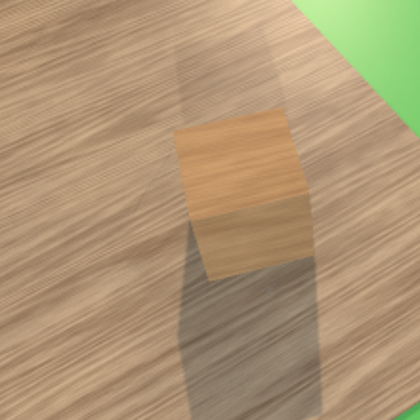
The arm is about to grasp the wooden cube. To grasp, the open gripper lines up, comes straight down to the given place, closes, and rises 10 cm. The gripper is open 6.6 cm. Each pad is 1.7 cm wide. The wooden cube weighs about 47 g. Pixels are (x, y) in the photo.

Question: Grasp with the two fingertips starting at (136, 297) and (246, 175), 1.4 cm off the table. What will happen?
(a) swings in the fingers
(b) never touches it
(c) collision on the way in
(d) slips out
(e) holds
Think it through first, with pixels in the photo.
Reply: Way in: a finger hits the wooden cube at (221, 120).
Answer: c
